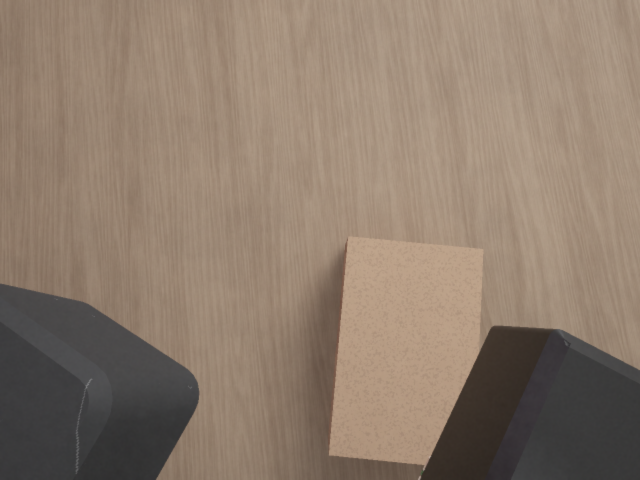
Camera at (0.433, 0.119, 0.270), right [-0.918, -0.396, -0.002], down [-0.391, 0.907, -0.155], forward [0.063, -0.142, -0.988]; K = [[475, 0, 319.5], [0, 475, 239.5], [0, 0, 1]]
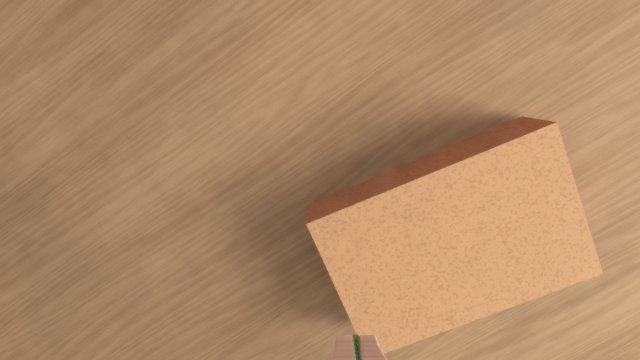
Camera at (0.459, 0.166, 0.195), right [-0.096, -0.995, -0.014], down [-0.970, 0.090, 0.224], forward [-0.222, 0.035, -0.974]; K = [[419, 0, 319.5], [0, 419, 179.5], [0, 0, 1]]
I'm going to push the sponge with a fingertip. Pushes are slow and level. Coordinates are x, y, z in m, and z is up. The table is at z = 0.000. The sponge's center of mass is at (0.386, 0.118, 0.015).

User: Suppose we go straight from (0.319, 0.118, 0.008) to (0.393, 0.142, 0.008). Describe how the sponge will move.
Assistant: It slides, and turns clockwise by about 40° (seen from above).
